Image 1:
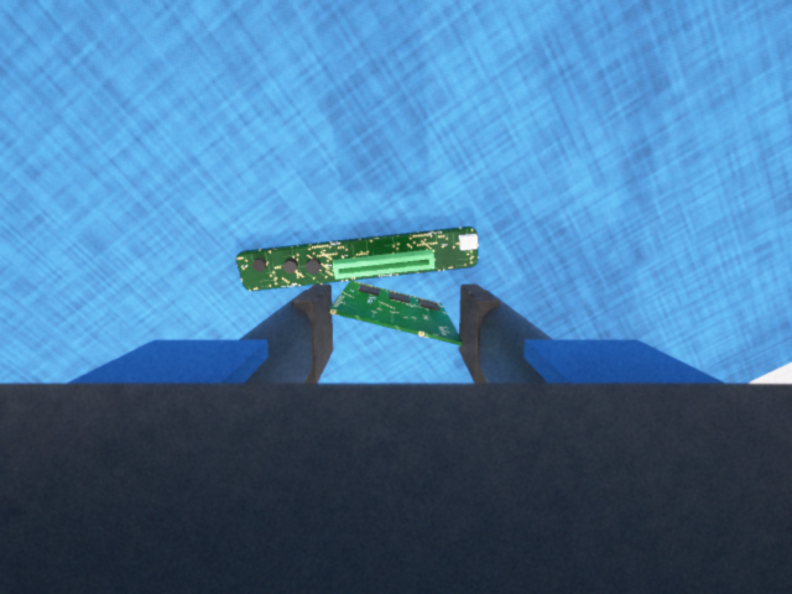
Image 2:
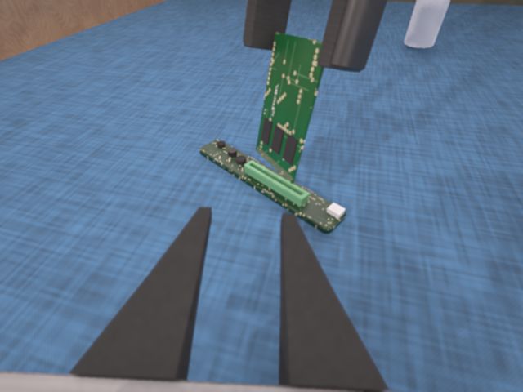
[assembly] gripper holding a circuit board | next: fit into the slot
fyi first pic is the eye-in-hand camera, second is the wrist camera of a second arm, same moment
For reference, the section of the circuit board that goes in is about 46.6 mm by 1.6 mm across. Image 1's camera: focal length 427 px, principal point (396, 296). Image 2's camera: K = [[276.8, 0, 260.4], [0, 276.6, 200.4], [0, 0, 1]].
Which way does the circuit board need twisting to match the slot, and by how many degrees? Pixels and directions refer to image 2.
Counterclockwise, 20°

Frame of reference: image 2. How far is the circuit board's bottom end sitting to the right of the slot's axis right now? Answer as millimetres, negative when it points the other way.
-1

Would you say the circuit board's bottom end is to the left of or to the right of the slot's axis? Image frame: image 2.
left

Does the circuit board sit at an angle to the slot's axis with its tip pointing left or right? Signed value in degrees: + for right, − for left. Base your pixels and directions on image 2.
-10

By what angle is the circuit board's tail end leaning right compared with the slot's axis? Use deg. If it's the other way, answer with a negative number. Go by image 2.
10

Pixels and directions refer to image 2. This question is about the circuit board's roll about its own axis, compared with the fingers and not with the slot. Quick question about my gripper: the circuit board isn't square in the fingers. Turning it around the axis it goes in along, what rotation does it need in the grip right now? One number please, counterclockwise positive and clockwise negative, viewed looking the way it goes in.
14°

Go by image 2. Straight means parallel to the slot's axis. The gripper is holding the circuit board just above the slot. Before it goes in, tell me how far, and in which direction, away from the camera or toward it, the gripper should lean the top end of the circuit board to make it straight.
13 degrees, toward the camera

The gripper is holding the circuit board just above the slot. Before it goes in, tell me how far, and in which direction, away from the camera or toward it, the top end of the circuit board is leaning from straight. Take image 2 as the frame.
13 degrees, away from the camera

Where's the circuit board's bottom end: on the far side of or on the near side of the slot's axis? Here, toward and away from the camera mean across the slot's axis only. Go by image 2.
near side

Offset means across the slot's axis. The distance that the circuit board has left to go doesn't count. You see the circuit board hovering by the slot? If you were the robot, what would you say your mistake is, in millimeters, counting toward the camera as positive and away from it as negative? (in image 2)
+9 mm
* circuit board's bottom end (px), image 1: (395, 293)
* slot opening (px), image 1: (384, 266)
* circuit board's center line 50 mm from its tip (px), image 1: (395, 314)
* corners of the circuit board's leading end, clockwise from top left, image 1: (351, 280), (440, 302), (439, 305), (350, 283)
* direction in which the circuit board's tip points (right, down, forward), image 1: [0.00, -0.18, 0.98]
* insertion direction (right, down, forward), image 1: [-0.05, -0.44, 0.90]
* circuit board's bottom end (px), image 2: (272, 165)
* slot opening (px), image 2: (274, 177)
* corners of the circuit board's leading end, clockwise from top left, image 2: (255, 150), (257, 150), (293, 183), (291, 183)
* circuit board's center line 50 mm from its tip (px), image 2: (290, 80)
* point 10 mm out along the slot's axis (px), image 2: (275, 166)
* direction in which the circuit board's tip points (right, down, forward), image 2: [-0.17, 0.84, 0.52]
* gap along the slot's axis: 17 mm
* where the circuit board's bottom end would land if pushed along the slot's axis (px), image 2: (272, 186)
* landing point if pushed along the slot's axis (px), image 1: (394, 279)

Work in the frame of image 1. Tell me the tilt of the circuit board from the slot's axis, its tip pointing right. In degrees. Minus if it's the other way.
1
